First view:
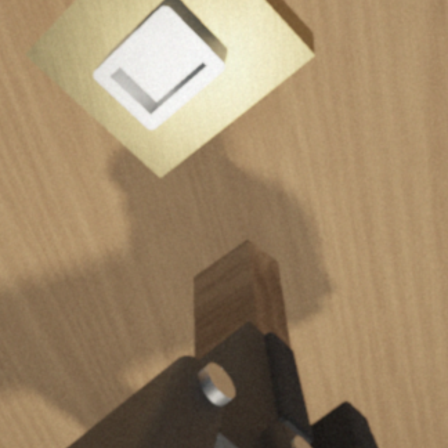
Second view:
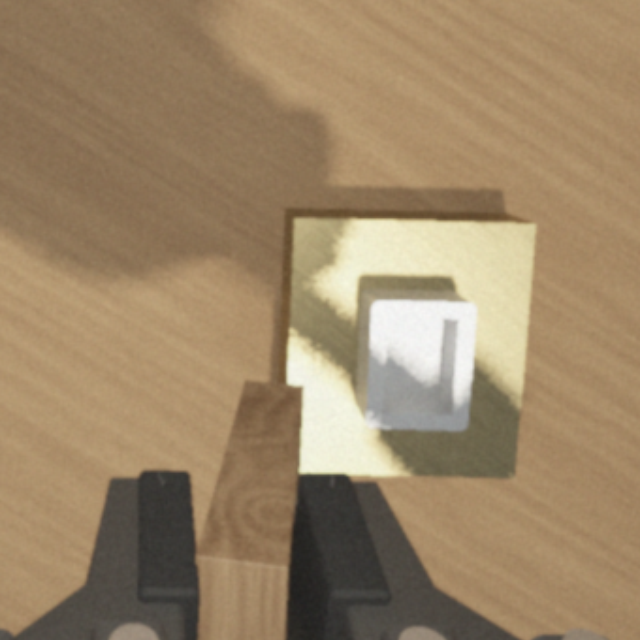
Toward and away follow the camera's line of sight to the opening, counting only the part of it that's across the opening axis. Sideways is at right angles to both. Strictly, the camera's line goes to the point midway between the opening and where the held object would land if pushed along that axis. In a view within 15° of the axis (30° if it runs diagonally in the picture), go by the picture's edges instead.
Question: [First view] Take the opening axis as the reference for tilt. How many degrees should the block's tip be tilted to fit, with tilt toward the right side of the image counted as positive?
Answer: 9°
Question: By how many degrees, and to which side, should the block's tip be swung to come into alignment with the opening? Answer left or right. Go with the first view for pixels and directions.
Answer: 9 degrees, right
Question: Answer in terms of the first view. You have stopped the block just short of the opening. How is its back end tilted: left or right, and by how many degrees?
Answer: Right, 9°
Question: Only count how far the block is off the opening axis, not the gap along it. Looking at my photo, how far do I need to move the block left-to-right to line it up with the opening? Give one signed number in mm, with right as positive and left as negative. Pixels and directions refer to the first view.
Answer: -28.6 mm
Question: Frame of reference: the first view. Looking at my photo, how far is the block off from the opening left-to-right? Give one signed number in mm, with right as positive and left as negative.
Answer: +28.6 mm
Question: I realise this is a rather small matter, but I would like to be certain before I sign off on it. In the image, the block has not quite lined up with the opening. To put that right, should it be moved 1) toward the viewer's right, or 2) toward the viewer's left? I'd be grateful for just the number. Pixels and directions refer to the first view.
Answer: 2
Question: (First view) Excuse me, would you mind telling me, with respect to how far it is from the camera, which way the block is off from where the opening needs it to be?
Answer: Too far from the camera
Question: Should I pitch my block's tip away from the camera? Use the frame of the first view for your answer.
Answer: Yes.
